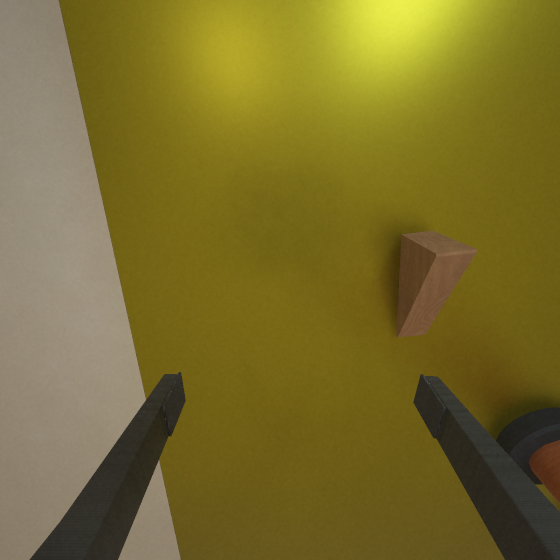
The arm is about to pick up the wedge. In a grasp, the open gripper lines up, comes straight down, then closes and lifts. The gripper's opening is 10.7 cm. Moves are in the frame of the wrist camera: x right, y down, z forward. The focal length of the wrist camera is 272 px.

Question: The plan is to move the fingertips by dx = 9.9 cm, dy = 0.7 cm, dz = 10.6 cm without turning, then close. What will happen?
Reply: The fingers miss it, and close on air.

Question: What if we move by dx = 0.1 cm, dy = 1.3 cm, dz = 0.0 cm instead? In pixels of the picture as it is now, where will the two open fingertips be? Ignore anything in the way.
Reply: (184, 415) and (417, 417)

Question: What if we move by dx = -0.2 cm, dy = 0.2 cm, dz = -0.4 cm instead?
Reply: (175, 395) and (416, 397)

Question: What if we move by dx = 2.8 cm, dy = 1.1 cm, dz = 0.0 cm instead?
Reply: (243, 410) and (476, 412)

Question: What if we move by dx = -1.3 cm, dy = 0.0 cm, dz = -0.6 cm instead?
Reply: (149, 391) and (393, 393)

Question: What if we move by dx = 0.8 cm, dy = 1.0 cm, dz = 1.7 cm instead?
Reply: (210, 393) and (416, 394)

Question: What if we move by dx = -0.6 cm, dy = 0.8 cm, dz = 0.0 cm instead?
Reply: (171, 403) and (404, 404)

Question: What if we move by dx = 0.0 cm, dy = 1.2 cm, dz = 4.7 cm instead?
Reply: (210, 376) and (379, 378)

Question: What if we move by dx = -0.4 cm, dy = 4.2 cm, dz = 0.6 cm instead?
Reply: (180, 467) and (402, 469)
